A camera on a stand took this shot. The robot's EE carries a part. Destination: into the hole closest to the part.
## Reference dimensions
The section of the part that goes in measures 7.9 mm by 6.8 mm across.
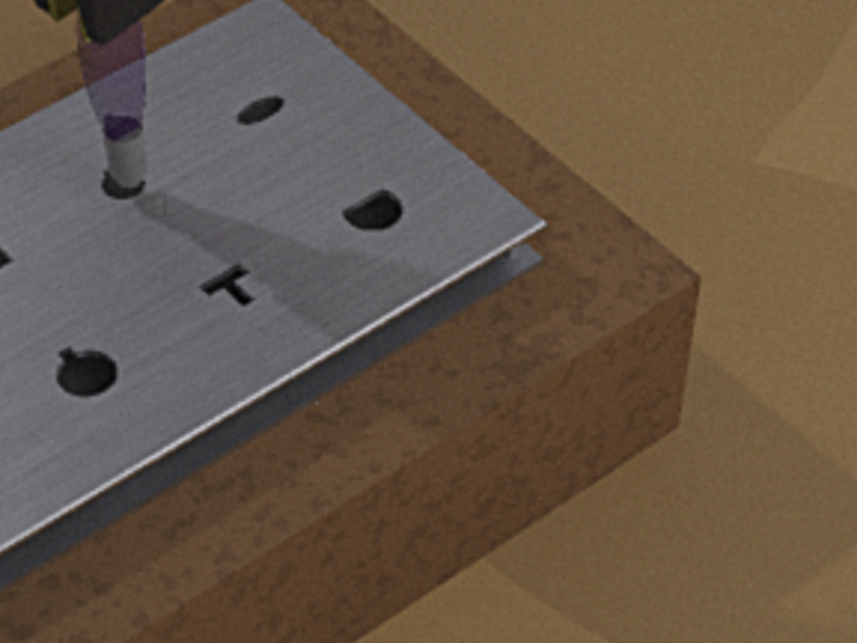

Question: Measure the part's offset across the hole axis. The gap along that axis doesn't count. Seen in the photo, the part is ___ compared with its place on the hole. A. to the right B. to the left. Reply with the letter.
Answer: A

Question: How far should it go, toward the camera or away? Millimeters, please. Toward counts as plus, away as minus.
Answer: -2.4 mm

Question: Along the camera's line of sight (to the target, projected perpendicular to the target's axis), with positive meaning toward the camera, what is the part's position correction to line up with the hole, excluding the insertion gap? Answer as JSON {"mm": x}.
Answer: {"mm": -2.4}
